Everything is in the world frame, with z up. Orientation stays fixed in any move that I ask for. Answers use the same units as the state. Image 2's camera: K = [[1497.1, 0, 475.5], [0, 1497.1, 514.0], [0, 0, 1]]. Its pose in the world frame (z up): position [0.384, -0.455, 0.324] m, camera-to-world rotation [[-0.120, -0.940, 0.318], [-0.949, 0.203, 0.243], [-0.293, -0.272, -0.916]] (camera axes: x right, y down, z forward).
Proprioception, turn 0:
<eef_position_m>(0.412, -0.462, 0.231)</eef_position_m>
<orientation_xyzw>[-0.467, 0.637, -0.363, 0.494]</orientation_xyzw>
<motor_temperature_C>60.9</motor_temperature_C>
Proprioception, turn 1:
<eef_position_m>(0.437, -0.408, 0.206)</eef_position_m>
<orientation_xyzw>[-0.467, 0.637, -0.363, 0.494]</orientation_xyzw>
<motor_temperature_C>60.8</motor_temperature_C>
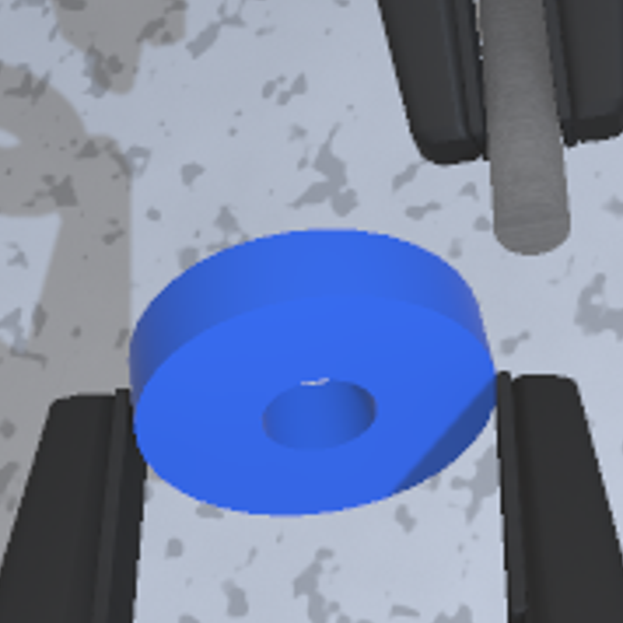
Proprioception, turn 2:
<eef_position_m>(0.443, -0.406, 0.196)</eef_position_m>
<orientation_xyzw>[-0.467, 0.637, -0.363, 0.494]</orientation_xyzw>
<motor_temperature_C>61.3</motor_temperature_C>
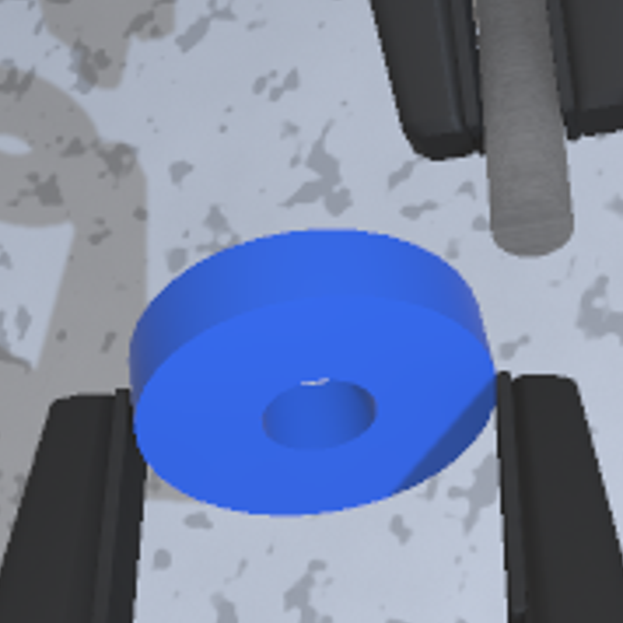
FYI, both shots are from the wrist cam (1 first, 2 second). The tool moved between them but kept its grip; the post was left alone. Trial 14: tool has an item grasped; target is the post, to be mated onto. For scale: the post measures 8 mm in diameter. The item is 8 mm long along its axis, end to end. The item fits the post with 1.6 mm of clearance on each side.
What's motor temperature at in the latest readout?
61.3 C
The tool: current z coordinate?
0.196
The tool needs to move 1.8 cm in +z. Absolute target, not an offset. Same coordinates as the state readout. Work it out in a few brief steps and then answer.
Now at (0.443, -0.406, 0.196)
Move by (0.000, 0.000, 0.018)
x: 0.443 + 0.000 = 0.443
y: -0.406 + 0.000 = -0.406
z: 0.196 + 0.018 = 0.214
Answer: (0.443, -0.406, 0.214)
